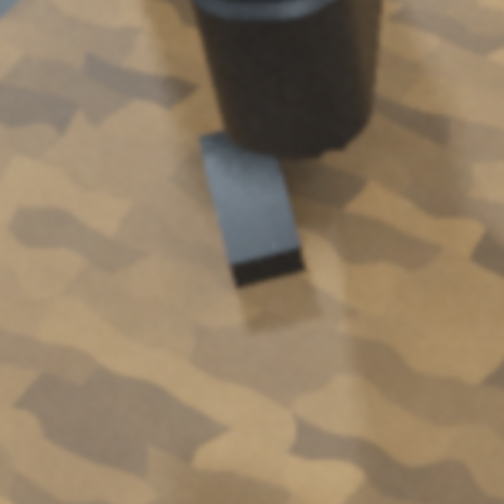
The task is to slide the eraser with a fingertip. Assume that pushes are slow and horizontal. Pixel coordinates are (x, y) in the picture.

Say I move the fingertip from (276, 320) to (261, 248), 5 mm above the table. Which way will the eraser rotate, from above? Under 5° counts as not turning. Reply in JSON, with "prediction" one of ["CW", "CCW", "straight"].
{"prediction": "straight"}
